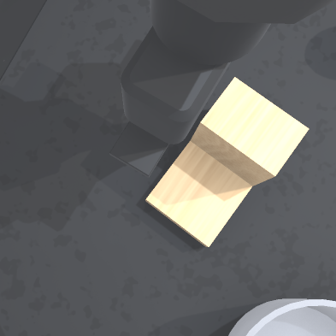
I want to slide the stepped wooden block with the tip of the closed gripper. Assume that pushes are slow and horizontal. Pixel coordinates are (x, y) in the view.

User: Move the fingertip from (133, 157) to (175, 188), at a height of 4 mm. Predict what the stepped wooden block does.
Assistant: It slides, and turns counterclockwise by about 10° (seen from above).

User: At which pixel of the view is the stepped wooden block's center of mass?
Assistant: (230, 152)
